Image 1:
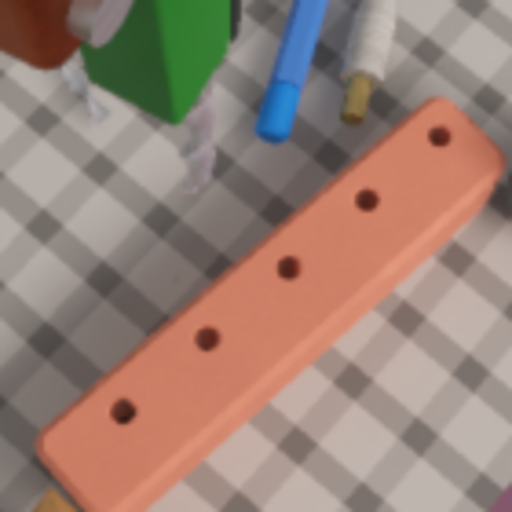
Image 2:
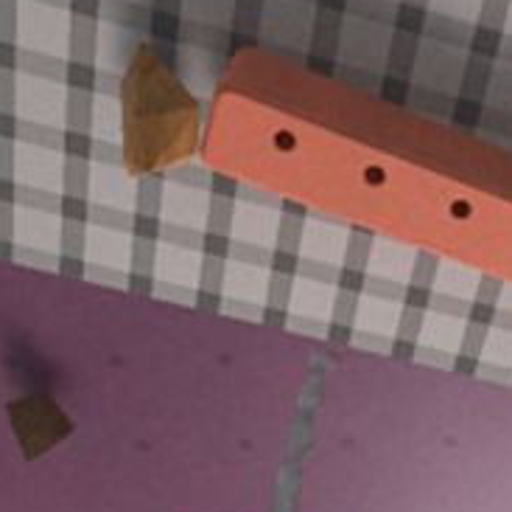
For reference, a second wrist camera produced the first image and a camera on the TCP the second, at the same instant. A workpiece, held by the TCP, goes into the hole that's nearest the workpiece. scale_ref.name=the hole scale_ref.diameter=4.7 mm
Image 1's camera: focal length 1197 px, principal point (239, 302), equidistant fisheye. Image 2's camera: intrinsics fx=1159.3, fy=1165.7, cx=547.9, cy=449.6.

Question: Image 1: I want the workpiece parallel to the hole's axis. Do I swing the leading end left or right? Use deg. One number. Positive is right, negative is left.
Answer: 0

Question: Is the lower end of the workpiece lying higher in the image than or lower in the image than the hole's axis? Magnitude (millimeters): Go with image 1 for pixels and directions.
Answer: 0.9 mm higher

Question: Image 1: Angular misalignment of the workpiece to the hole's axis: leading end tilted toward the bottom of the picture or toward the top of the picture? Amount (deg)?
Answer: 0°

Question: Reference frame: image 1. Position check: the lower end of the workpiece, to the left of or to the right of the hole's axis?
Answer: left
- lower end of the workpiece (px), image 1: (196, 181)
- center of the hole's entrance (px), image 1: (206, 338)
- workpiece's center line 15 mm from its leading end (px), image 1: (196, 132)
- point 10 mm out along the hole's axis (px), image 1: (206, 323)
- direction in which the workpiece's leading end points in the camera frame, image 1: [-0.03, 0.28, 0.96]
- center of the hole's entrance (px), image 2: (374, 175)
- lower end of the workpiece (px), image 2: (323, 358)
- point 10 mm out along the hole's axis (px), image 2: (368, 196)
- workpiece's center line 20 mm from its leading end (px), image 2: (304, 429)
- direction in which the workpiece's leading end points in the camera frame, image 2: [0.00, -0.63, 0.78]
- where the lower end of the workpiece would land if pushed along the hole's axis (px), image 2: (374, 168)
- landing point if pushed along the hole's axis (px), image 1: (199, 333)

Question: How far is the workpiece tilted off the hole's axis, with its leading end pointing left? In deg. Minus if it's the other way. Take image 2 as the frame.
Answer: 0
